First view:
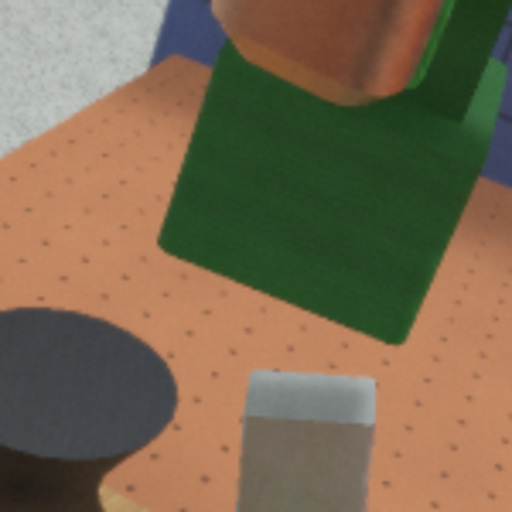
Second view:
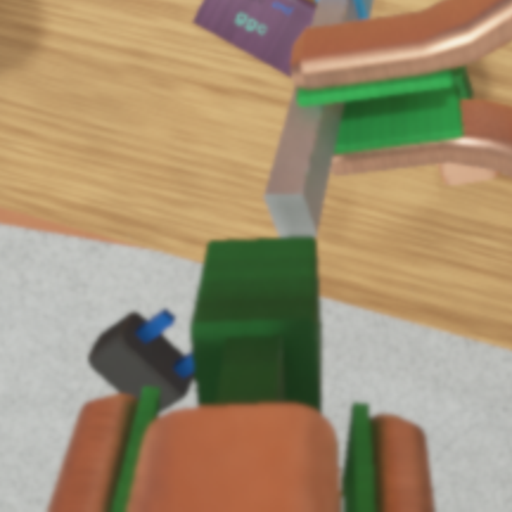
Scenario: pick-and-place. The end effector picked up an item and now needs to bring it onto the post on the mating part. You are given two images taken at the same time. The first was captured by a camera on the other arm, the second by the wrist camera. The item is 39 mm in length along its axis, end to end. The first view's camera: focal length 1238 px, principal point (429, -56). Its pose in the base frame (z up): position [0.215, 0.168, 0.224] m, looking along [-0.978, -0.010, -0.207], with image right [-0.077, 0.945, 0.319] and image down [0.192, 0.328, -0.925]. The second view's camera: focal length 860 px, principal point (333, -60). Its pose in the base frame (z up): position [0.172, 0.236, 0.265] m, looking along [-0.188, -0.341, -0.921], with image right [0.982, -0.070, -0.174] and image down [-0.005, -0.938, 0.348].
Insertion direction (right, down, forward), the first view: [-0.10, 0.97, 0.20]
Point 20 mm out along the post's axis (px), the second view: (252, 373)
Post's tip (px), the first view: (311, 396)
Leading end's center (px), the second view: (265, 292)
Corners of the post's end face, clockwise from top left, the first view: (251, 369), (375, 378), (375, 424), (242, 415)

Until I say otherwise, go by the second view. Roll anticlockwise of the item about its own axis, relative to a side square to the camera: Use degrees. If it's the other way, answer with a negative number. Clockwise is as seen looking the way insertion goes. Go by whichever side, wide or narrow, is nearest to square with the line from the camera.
8

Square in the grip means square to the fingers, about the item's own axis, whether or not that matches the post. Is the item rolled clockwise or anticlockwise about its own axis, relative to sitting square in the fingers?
Anticlockwise
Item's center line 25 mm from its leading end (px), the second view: (246, 492)

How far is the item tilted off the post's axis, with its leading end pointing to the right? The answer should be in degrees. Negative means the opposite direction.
-6

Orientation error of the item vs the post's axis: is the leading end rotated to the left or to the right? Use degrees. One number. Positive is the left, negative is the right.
6

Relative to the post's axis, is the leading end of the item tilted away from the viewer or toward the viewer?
Away

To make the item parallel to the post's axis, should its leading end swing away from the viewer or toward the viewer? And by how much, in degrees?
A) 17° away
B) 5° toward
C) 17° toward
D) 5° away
C
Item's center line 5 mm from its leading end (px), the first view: (329, 174)
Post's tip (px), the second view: (290, 216)

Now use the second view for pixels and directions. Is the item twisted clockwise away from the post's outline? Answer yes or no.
Yes

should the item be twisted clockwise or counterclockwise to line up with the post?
counterclockwise
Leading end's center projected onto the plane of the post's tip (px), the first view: (291, 382)
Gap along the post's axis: 9.6 mm
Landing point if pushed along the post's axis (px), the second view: (283, 223)

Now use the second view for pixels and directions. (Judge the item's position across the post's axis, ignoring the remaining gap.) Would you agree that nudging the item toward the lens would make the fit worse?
No

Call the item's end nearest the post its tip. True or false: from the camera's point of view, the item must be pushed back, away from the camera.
False
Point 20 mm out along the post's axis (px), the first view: (340, 84)
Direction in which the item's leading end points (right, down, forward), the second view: [-0.01, -0.31, 0.95]
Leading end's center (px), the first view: (304, 239)

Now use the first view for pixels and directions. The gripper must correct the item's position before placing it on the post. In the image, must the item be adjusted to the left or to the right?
To the right

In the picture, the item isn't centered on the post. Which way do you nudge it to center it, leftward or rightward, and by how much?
Rightward, 1.3 mm

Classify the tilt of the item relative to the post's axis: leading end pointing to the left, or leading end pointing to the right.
Left

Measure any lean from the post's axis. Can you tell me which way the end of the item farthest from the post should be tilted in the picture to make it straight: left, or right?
Left

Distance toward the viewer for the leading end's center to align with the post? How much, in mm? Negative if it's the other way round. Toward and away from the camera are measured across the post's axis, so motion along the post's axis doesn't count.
1.3

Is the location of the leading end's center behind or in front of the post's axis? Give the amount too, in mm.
Behind, 1.3 mm
